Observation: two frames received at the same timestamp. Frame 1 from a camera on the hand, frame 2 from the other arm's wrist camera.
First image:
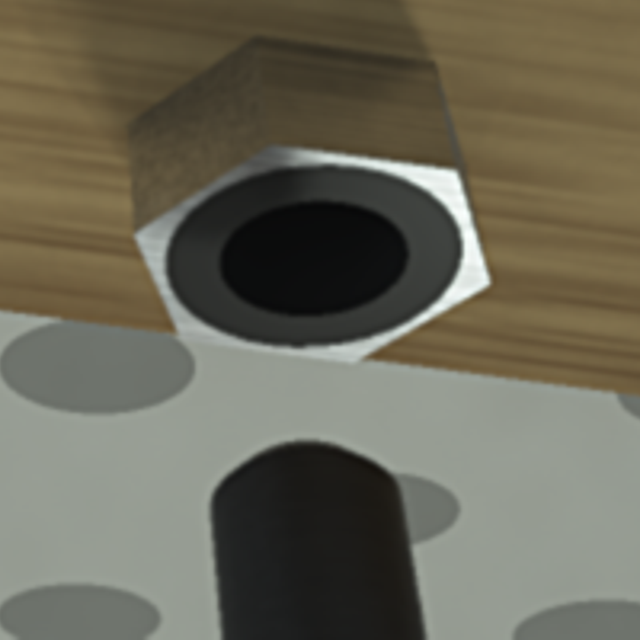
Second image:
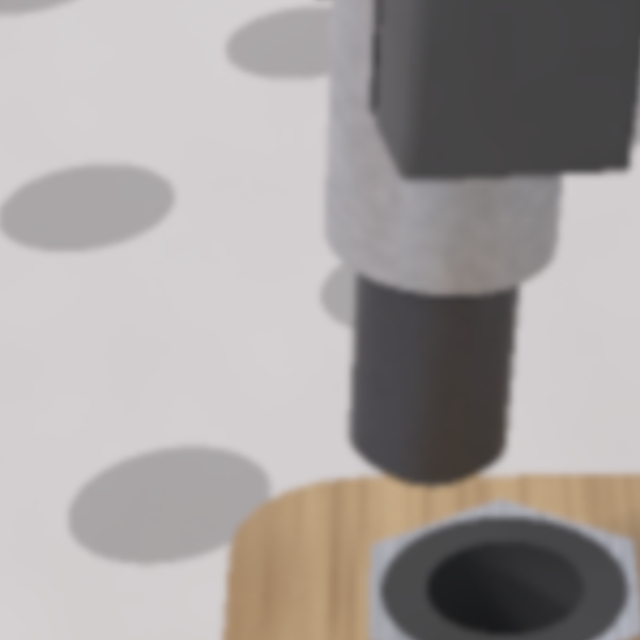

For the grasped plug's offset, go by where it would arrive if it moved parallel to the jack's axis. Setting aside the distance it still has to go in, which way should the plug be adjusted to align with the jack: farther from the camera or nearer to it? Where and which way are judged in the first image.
Nearer
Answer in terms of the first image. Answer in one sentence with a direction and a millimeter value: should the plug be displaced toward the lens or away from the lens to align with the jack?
It should be displaced 3.9 mm toward the lens.
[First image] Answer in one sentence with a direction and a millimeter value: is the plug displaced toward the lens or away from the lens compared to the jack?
It is displaced 3.9 mm away from the lens.
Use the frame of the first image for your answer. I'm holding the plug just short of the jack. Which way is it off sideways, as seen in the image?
Left.
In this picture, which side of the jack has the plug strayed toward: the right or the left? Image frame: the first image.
It has strayed toward the left.
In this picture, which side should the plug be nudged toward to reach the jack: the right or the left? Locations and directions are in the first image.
It should be nudged toward the right.
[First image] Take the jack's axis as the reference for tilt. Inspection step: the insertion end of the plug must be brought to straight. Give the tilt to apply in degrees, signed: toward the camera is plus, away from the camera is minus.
4°
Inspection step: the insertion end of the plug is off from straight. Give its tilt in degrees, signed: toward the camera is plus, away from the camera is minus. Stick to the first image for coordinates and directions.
-4°
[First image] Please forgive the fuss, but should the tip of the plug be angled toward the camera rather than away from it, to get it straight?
Yes
